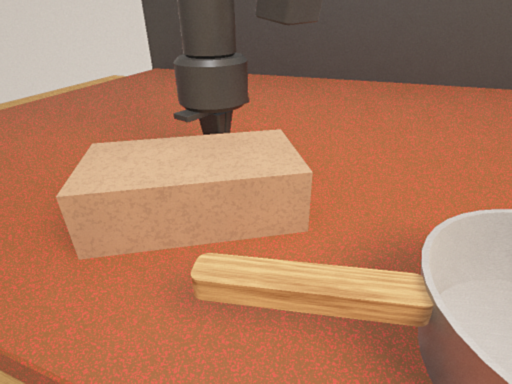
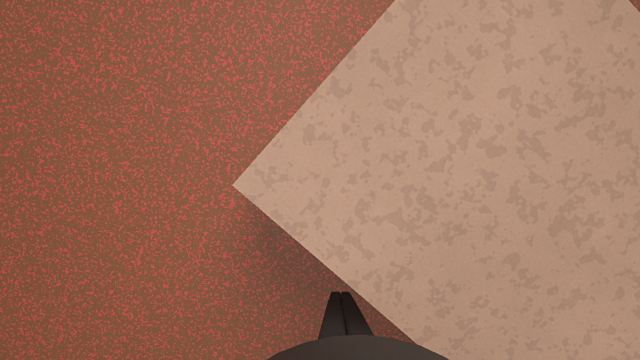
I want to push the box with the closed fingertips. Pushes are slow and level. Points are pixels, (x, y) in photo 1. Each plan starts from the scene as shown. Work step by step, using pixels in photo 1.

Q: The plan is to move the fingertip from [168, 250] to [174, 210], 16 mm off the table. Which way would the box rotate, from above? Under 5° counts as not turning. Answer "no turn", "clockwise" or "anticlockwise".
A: Center of mass: [194, 185]
Looking along the push, its line passes 18 mm left of the center of mass.
Pushing on the left turns it clockwise.
Answer: clockwise

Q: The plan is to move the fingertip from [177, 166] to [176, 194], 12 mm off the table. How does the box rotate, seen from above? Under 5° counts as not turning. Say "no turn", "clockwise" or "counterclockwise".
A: Center of mass: [194, 185]
Looking along the push, its line passes 19 mm right of the center of mass.
Pushing on the right turns it counterclockwise.
Answer: counterclockwise

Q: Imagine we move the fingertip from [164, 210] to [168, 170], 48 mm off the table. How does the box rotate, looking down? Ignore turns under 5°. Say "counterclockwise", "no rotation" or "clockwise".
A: Center of mass: [194, 185]
Looking along the push, its line passes 20 mm left of the center of mass.
Pushing on the left turns it clockwise.
Answer: clockwise

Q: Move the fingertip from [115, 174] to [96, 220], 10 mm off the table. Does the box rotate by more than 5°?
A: Center of mass: [194, 185]
Looking along the push, its line passes 87 mm right of the center of mass.
Pushing on the right turns it counterclockwise.
Answer: Yes.

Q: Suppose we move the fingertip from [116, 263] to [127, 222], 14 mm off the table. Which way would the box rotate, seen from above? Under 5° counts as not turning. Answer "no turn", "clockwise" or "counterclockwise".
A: Center of mass: [194, 185]
Looking along the push, its line passes 58 mm left of the center of mass.
Pushing on the left turns it clockwise.
Answer: clockwise
